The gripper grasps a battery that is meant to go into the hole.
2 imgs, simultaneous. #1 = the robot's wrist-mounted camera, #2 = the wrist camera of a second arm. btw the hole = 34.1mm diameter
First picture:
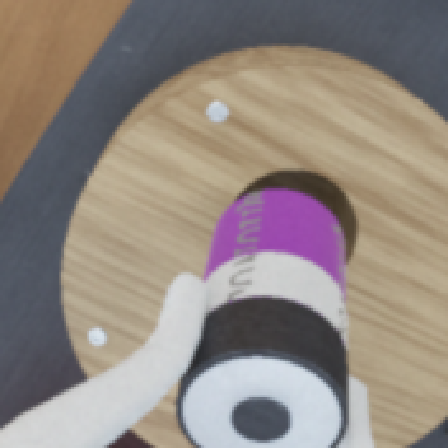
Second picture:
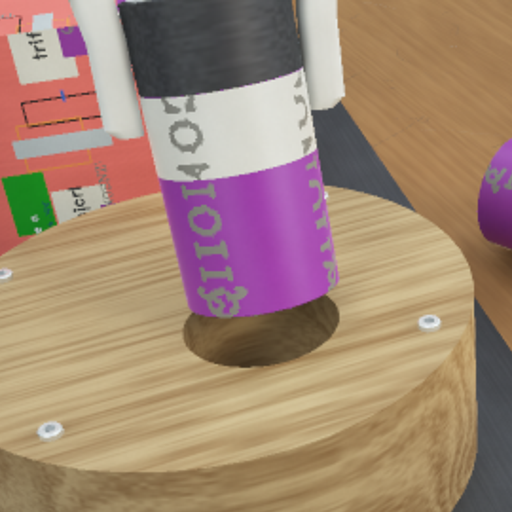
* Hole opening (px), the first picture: (291, 233)
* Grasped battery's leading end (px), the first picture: (278, 247)
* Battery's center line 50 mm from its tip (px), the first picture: (265, 380)
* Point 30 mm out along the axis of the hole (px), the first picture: (303, 279)
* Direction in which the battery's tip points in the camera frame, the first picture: [0.02, -0.43, 0.90]
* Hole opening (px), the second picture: (261, 322)
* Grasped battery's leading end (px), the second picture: (264, 291)
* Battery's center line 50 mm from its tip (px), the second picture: (214, 48)
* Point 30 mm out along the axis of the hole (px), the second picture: (240, 194)
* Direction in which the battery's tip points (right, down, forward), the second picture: [0.15, 0.88, 0.44]
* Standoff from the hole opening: 5.3 mm
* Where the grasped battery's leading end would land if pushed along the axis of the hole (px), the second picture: (267, 313)
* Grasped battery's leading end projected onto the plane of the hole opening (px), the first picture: (277, 239)
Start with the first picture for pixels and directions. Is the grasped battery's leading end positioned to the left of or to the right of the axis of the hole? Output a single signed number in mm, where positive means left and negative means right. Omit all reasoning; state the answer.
4.0
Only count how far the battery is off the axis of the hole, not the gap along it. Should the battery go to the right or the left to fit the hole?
It should go to the right.
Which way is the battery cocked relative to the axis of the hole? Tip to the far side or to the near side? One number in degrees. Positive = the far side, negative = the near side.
-10
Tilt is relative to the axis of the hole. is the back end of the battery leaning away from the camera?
yes
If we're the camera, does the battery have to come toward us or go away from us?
toward us
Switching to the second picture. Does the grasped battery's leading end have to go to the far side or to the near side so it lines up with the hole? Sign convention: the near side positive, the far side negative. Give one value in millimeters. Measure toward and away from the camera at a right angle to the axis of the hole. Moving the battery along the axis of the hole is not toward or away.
3.7
